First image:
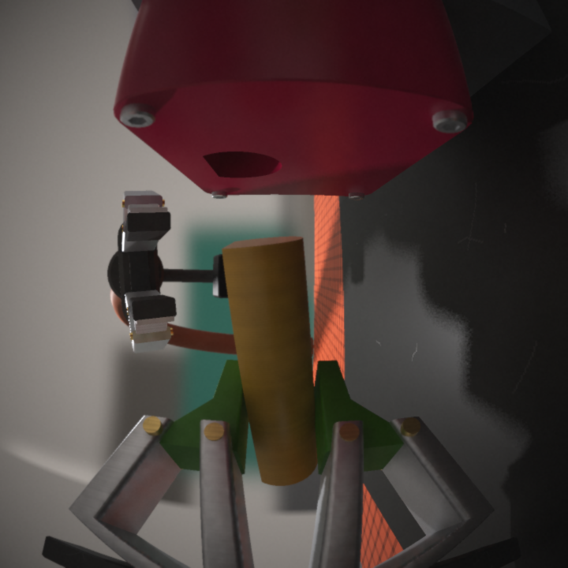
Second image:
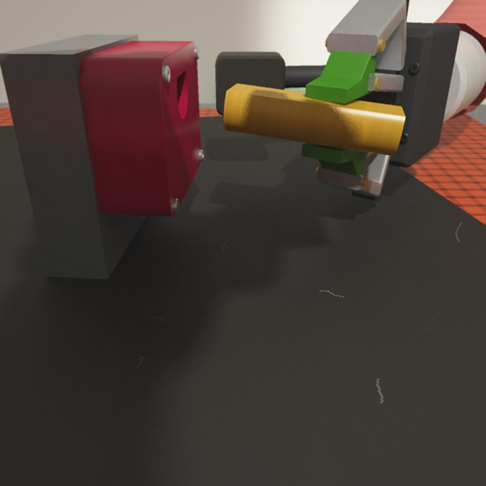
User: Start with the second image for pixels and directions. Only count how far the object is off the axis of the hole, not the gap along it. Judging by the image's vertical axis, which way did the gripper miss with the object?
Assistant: Down
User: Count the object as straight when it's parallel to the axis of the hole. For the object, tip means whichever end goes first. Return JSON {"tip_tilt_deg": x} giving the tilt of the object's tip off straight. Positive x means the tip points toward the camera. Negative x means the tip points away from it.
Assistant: {"tip_tilt_deg": -7}
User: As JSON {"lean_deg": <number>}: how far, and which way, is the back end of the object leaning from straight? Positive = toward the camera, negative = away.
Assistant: {"lean_deg": 7}
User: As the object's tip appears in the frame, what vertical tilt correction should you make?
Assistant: Tip tilted down
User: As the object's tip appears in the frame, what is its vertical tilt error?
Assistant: Tip tilted up
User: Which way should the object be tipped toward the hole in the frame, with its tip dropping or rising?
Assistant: dropping
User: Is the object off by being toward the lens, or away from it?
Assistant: Away from the lens, 3.6 mm.
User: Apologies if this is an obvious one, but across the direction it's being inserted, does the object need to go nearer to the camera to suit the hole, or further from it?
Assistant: nearer
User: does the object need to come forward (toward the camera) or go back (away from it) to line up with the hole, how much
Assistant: forward, 3.6 mm
